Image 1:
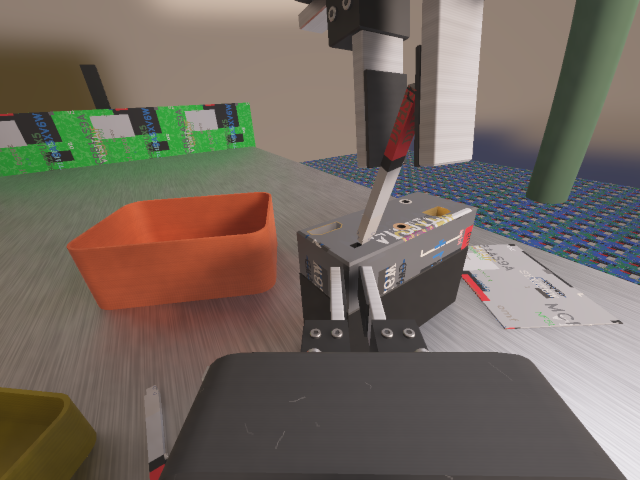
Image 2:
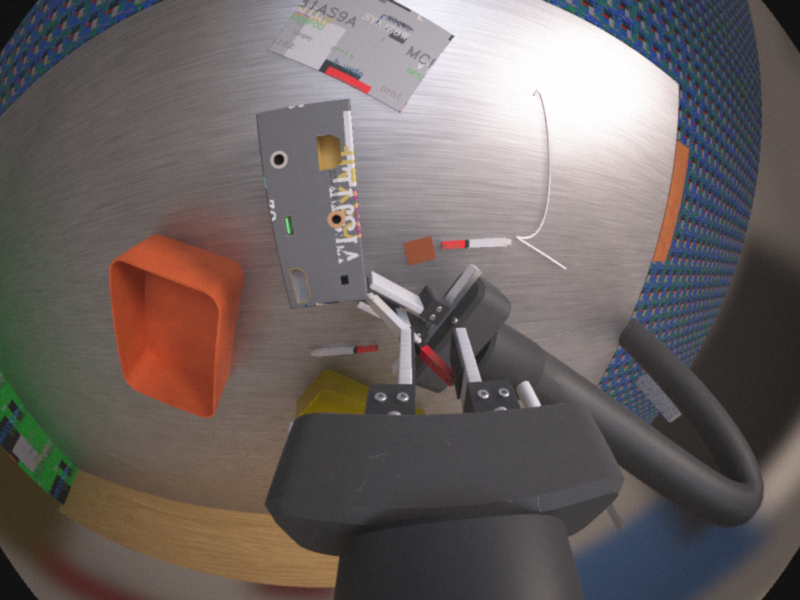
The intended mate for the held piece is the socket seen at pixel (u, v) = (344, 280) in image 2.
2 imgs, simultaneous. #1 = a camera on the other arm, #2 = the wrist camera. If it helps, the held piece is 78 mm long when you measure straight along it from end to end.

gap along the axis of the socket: 11.9 mm
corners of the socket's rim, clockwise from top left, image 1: [349, 245], [357, 242], [362, 244], [354, 248]
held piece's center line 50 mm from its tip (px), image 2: [418, 346]
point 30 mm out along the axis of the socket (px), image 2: [344, 302]
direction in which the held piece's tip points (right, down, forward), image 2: [-0.58, -0.53, 0.62]
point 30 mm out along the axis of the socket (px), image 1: [357, 197]
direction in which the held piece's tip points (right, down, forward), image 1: [-0.08, 0.57, 0.82]

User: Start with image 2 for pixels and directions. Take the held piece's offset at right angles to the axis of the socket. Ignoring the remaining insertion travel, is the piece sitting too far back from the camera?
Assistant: Yes.

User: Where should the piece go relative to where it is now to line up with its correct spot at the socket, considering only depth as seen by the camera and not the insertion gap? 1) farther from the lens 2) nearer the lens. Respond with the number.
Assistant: 2

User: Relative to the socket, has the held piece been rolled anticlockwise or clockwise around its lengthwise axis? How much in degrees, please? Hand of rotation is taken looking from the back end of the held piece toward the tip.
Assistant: Hard to tell from this view: somewhere between 16.0° clockwise and 14.0° anticlockwise. I'd look again from closer, or from another side.
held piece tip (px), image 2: [368, 296]
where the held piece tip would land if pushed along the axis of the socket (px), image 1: [362, 259]
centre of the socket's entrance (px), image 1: [355, 245]
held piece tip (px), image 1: [363, 240]

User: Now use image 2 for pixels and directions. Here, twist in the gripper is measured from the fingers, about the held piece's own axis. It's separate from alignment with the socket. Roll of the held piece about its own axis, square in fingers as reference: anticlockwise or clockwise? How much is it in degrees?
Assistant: Hard to tell from this view: somewhere between 14.0° clockwise and 16.0° anticlockwise. I'd look again from closer, or from another side.

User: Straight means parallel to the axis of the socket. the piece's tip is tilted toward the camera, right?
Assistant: yes

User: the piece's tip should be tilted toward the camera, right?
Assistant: no
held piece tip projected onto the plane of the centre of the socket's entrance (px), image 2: [367, 288]

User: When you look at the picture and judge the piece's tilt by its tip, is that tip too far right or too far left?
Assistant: The tip is too far left.
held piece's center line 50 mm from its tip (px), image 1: [391, 164]

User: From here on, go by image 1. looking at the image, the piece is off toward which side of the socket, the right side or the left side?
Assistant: the right side

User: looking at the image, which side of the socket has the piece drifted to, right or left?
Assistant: right

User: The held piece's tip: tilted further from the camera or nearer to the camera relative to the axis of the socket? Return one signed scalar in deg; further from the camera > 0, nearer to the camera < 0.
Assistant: 26.5

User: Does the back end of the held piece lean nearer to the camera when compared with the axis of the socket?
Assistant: yes
